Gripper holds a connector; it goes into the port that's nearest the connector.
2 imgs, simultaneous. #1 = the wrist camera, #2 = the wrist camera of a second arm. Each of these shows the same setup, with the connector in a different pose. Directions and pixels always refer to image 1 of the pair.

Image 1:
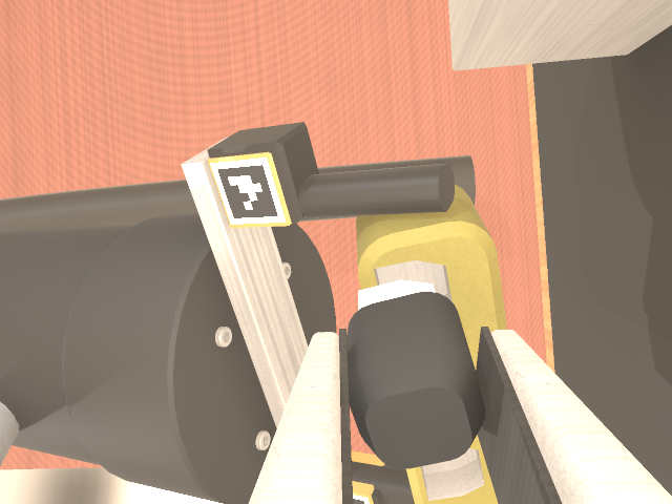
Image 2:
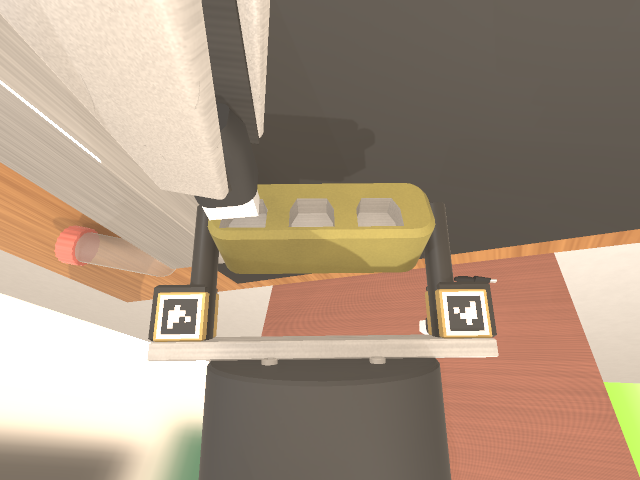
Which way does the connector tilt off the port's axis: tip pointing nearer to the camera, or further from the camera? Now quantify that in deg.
Further, 2 degrees

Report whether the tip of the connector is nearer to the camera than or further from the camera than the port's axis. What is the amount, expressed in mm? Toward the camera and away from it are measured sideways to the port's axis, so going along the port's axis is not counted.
Nearer, 1 mm

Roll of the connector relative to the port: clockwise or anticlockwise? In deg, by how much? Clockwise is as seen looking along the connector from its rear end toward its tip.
Anticlockwise, 4 degrees

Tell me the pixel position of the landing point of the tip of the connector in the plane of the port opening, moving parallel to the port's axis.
(400, 295)

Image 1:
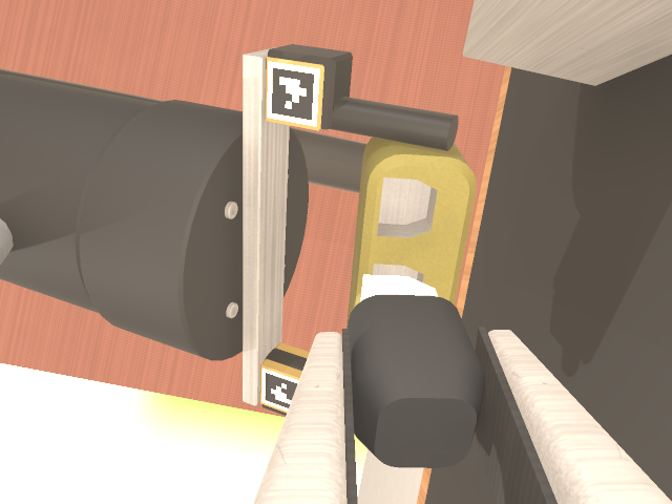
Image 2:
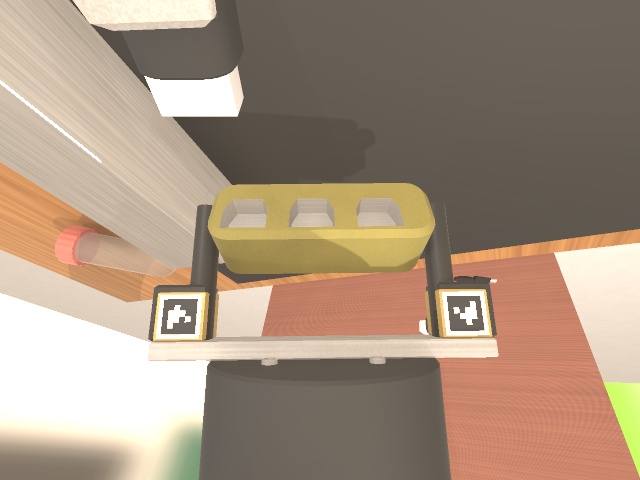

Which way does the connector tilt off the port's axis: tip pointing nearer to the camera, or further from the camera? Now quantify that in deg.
Nearer, 1 degree

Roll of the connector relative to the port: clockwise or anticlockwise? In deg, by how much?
0 degrees

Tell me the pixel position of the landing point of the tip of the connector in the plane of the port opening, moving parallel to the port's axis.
(378, 215)
